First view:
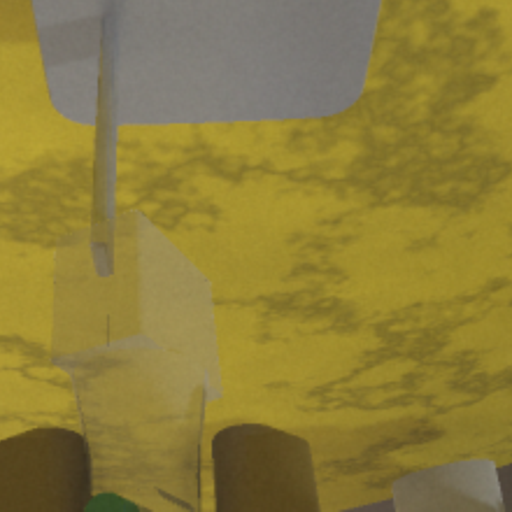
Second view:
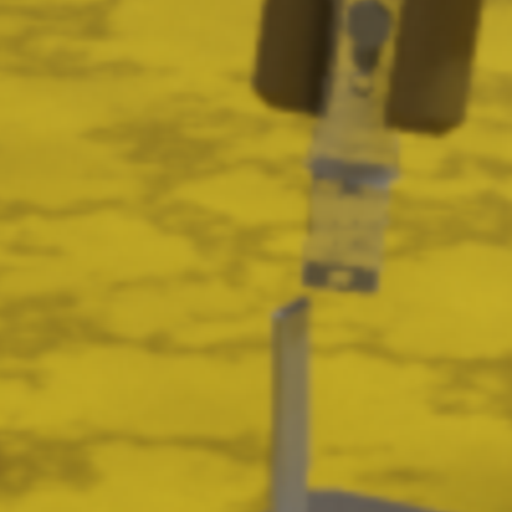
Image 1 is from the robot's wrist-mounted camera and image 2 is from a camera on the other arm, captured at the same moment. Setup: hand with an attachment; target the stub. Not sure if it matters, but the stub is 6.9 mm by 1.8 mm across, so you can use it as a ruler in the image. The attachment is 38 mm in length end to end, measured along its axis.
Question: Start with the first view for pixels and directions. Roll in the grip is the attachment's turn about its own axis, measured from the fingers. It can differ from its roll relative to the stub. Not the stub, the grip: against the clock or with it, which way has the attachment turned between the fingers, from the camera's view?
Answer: against

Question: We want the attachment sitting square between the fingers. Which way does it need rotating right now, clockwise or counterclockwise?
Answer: It needs rotating clockwise, by 27°.

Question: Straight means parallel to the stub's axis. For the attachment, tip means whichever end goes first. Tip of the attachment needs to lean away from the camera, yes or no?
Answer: No

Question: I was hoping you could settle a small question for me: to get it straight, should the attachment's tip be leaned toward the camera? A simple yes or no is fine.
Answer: Yes

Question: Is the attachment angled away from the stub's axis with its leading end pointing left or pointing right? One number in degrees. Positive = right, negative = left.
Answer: -1

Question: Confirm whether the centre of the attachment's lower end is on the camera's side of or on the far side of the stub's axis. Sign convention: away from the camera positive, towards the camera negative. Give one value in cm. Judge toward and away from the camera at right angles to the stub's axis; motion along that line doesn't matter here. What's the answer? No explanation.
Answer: -0.52

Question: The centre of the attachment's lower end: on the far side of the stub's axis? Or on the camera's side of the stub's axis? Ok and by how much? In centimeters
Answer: 0.52 cm to the camera's side

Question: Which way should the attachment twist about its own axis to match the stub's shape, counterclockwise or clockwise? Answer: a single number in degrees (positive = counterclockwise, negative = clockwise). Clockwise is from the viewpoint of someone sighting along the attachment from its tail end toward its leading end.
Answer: -27

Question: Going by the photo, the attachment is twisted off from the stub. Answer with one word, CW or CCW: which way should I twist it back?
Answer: CW

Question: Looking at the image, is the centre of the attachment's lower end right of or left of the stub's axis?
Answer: Right
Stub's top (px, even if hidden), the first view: [101, 262]
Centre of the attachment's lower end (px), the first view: [135, 261]
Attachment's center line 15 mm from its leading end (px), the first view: [141, 409]
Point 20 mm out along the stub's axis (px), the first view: [97, 459]
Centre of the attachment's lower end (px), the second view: [340, 277]
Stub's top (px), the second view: [291, 304]
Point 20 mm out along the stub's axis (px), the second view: [293, 133]
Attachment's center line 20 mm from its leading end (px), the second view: [359, 104]
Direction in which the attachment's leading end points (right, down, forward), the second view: [-0.14, 0.95, 0.27]
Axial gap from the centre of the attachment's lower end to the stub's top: 0.25 cm
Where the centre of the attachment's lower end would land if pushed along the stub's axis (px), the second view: [340, 298]
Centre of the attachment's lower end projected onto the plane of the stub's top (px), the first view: [135, 237]

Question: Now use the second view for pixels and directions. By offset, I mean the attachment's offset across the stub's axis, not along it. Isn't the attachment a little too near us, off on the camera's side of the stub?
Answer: No

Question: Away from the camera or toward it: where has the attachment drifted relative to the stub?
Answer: Away from it

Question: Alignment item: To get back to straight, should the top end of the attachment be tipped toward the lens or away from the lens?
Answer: The top end should be tipped 5° toward the lens.

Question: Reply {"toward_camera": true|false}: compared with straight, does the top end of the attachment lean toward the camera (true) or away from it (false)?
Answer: {"toward_camera": false}

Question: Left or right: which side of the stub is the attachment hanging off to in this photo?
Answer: right

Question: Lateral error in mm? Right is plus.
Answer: 5.5 mm
